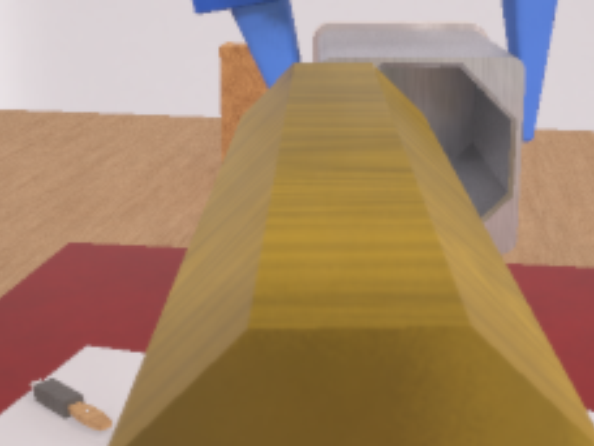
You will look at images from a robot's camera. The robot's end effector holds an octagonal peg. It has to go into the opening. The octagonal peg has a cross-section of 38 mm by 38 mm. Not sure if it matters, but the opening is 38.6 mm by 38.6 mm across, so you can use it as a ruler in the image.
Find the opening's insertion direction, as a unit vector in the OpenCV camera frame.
[-0.05, -0.26, 0.96]

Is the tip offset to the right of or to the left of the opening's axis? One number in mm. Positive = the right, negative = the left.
-18.5

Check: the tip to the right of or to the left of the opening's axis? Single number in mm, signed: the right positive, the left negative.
-18.5

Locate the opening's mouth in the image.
(420, 158)

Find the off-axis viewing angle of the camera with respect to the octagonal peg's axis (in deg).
13.2

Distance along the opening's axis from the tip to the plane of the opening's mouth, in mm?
Hard to tell when looking along the axis: roughly 0 to 6 mm. A side view would settle it.

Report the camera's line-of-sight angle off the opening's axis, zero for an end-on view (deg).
14.8

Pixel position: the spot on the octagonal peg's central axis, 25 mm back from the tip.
(335, 182)

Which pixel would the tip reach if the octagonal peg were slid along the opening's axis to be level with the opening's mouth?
(333, 151)

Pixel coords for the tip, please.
(333, 152)

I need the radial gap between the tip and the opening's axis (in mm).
18.6
